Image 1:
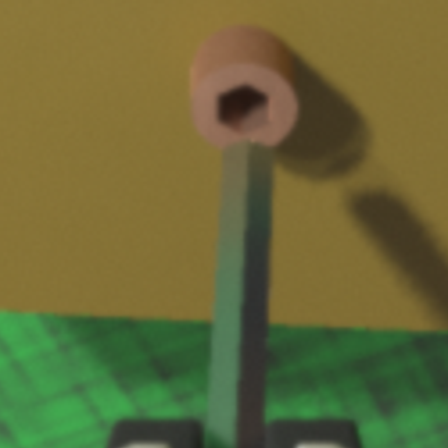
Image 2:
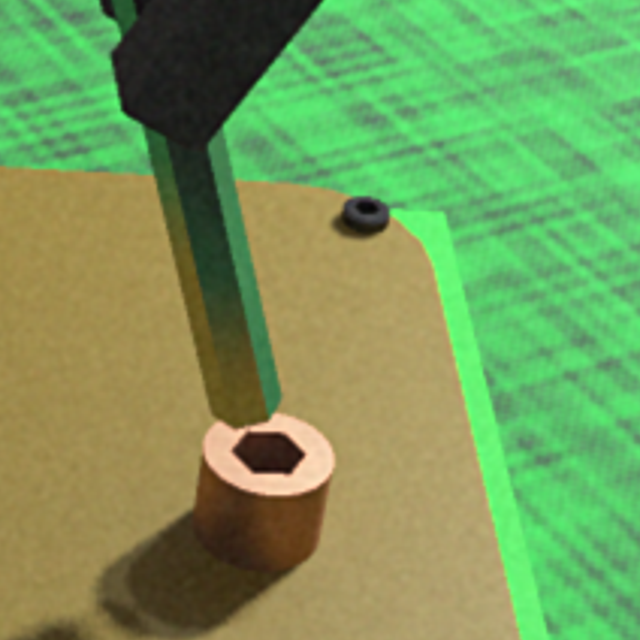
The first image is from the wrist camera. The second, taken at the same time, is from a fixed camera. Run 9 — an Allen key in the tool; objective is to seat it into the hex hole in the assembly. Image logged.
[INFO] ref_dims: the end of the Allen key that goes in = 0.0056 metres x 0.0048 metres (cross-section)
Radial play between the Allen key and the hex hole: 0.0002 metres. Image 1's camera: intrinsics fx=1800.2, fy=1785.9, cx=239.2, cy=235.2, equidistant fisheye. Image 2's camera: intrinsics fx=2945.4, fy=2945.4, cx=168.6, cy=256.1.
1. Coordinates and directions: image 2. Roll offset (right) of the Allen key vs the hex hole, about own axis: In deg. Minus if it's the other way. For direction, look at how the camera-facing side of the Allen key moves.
3
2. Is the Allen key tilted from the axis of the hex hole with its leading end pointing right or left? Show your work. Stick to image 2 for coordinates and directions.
Leading end at x=247, y=410
20 mm back along its center line: x=198, y=194
If it were straight, that would be at x=282, y=191
The difference has a component of 82.8 px left
At about 13.9 px/mm, that's 82.8 / 13.9 = 6.0 mm
Its tail end leans asin(6.0 / 20) = 17° that way, so its leading end points right
Answer: Right
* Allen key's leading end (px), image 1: x=249, y=154
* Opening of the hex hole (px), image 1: x=243, y=109
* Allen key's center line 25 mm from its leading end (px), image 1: x=238, y=376
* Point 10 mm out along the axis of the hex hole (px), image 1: x=244, y=166
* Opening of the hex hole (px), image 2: x=268, y=452
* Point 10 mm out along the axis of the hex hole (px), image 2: x=285, y=349
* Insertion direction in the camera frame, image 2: [-0.11, 0.81, 0.57]
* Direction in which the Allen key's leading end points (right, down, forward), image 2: [0.19, 0.81, 0.56]
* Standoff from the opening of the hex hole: 4.5 mm
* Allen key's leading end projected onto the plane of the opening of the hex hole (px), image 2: x=240, y=456
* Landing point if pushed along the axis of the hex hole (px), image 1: x=248, y=129
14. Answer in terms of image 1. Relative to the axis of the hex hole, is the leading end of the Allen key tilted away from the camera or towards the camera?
Towards
